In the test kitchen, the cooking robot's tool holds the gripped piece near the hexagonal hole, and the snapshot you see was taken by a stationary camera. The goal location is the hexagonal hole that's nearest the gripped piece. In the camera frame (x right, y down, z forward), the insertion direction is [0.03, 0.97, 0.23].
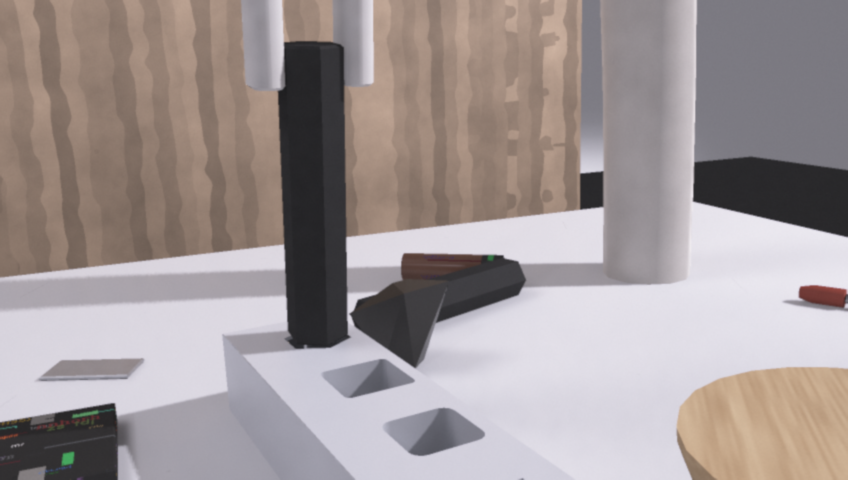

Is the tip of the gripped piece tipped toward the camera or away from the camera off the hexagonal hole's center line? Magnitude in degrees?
6° away
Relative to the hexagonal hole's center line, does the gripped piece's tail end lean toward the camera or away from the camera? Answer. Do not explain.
Toward
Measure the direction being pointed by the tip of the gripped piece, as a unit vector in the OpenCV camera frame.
[-0.02, 0.95, 0.32]
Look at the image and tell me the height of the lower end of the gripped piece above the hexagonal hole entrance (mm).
1
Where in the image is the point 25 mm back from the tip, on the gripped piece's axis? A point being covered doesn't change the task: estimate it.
[316, 276]
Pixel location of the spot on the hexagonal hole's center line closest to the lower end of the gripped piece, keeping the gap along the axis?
[317, 334]
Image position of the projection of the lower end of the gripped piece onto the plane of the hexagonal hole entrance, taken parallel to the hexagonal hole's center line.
[317, 337]
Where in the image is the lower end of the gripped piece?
[317, 334]
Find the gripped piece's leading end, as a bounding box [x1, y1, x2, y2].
[291, 323, 344, 345]
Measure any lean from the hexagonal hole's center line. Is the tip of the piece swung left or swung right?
It's swung left.
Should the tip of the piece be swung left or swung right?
It should be swung right.
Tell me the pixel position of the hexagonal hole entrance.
[317, 337]
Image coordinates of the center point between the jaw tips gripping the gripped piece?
[310, 85]
